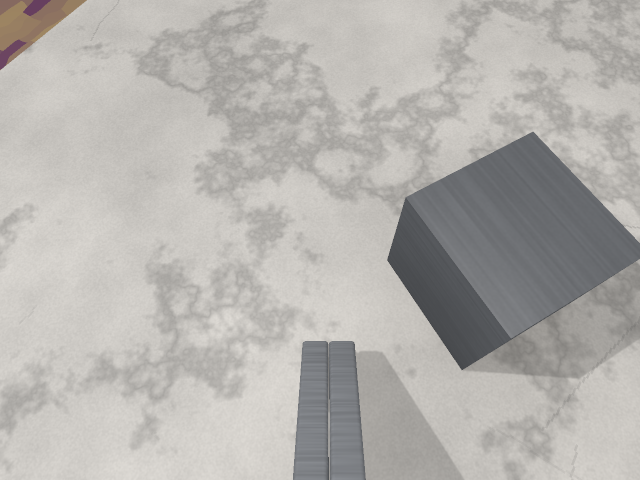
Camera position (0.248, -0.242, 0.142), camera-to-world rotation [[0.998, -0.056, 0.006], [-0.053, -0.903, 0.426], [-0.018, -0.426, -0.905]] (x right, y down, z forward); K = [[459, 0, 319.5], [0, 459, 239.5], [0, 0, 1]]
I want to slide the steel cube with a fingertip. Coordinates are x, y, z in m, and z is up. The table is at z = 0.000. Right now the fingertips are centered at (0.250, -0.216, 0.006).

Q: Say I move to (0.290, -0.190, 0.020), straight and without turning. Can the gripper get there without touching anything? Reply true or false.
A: false

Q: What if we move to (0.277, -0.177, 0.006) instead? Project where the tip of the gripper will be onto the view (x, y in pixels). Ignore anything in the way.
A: (403, 231)

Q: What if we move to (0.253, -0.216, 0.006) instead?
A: (339, 356)

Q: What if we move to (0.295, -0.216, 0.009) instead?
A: (486, 345)

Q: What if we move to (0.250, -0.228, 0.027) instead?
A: (331, 389)
